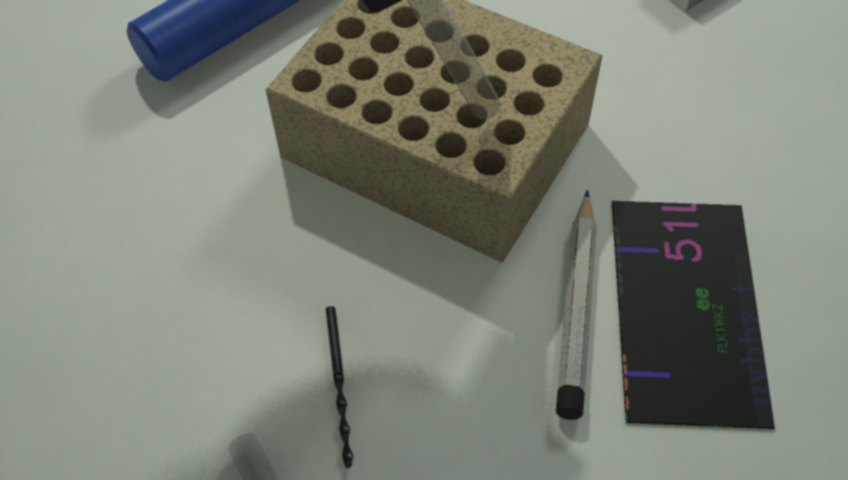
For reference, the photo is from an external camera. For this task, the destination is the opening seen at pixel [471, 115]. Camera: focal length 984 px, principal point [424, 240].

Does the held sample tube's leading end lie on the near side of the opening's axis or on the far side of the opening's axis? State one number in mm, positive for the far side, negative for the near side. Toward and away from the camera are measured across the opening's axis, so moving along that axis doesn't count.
-4

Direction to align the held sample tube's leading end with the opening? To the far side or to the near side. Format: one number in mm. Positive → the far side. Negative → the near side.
+4

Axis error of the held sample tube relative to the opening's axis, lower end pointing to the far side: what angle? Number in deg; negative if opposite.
+4

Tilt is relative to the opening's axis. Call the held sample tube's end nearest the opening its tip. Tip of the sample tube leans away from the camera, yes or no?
Yes

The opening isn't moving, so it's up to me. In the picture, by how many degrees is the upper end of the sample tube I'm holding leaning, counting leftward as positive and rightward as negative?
21°

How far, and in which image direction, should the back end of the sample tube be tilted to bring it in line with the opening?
21° to the right
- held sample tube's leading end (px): [487, 108]
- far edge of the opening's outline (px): [472, 103]
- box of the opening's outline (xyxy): [456, 103, 487, 127]
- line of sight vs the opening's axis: 40 degrees
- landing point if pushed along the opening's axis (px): [486, 123]
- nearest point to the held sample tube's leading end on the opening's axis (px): [472, 99]
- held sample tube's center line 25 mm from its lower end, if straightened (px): [490, 64]
